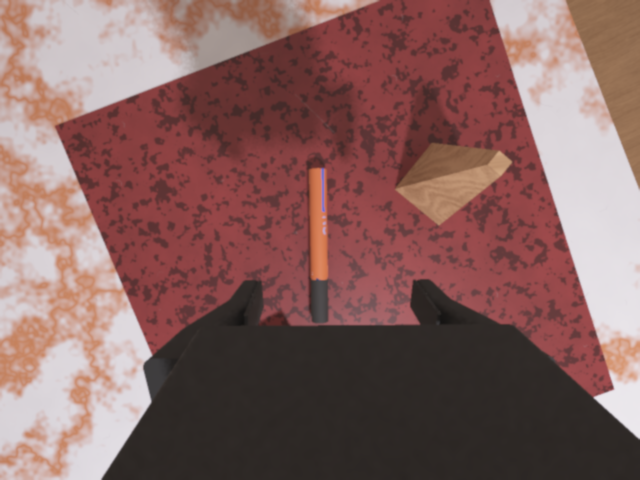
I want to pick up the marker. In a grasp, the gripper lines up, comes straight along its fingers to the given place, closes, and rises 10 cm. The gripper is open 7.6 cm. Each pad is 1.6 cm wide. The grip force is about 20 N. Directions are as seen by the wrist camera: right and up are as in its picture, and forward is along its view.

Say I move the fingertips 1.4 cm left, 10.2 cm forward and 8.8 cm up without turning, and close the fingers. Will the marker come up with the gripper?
No.

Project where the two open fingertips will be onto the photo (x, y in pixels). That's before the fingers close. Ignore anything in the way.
(270, 170) and (356, 170)

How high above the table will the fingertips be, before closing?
1.7 cm

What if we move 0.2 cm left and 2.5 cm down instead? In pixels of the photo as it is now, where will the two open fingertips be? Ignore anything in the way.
(259, 342) and (407, 341)

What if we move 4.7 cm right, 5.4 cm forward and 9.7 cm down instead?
(344, 416) and (452, 415)

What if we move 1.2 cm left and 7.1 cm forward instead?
(265, 275) and (364, 275)

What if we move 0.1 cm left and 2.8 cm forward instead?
(270, 285) and (394, 284)

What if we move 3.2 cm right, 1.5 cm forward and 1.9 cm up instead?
(325, 254) and (458, 254)

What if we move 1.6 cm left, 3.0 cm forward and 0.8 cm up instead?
(246, 272) and (369, 271)

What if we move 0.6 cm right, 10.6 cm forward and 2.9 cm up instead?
(294, 238) and (379, 238)
